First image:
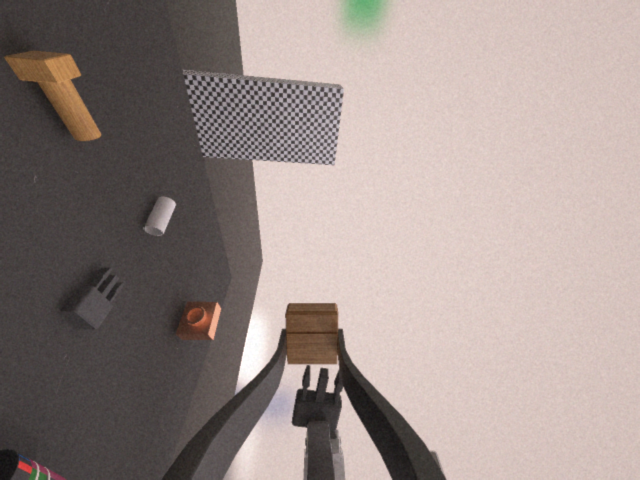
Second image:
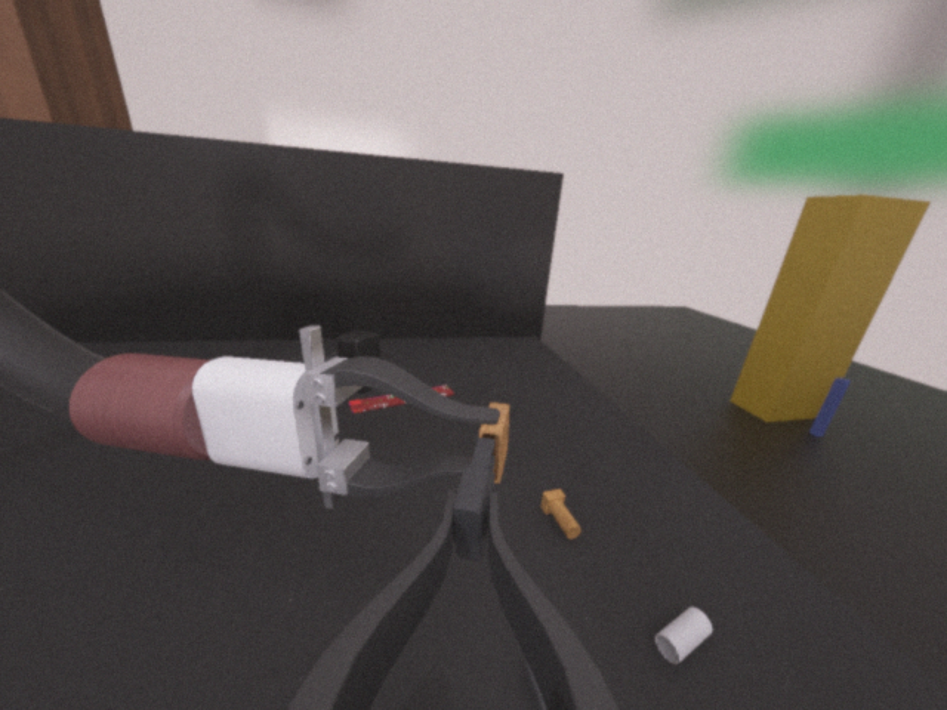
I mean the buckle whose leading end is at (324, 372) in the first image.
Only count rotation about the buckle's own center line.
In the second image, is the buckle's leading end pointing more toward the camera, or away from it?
away
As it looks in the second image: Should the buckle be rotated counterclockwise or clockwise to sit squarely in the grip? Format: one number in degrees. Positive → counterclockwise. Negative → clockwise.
-2
